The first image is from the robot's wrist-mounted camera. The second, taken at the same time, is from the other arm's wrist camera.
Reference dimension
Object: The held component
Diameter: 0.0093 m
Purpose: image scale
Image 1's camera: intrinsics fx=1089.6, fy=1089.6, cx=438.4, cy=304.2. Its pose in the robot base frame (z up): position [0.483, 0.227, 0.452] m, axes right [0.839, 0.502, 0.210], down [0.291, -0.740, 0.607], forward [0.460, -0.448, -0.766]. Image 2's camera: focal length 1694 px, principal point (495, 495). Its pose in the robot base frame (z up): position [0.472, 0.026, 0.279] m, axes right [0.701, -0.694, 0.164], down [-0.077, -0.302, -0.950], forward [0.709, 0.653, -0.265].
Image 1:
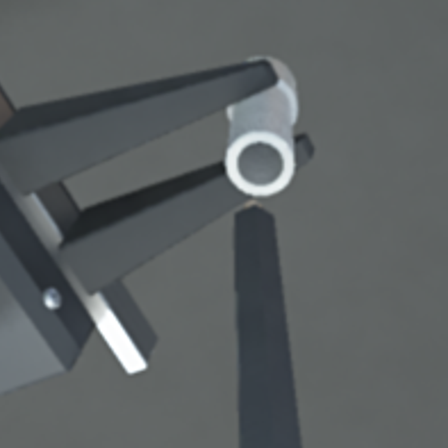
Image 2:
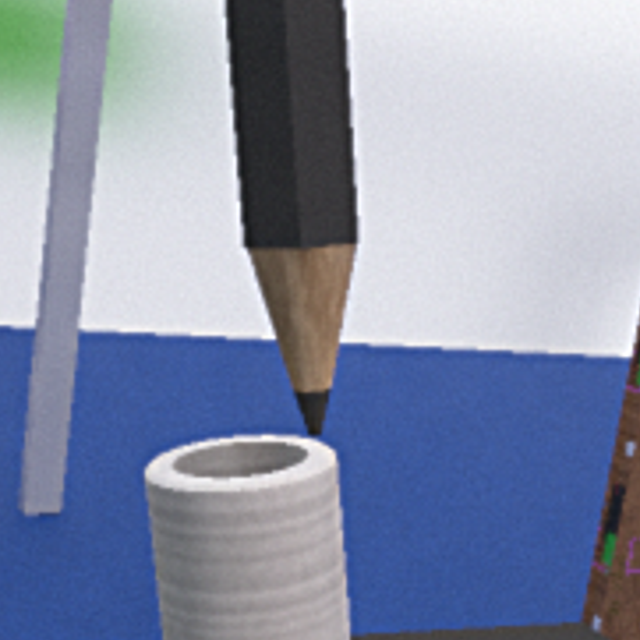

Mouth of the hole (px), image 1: (260, 164)
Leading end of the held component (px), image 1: (251, 200)
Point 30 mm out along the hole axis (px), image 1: (258, 216)
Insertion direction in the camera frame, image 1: [-0.13, -0.45, 0.88]
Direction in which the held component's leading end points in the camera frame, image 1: [-0.18, -0.44, 0.88]
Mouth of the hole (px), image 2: (240, 459)
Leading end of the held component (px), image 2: (315, 435)
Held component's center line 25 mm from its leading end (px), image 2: (291, 82)
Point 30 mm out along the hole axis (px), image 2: (202, 51)
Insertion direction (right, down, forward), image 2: [0.05, 0.96, 0.29]
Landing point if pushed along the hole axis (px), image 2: (318, 470)
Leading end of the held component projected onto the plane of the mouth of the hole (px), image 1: (252, 196)
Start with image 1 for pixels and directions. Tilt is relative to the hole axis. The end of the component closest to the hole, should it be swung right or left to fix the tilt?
It should be swung right.
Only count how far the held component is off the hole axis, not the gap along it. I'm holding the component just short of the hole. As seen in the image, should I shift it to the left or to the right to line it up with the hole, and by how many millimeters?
To the right, 1 mm
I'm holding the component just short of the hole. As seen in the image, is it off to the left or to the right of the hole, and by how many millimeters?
To the left, 1 mm
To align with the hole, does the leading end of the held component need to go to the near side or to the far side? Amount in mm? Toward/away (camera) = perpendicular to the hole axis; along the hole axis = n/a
Near side, 7 mm
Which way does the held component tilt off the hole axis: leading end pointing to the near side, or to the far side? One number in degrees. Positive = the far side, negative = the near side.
1
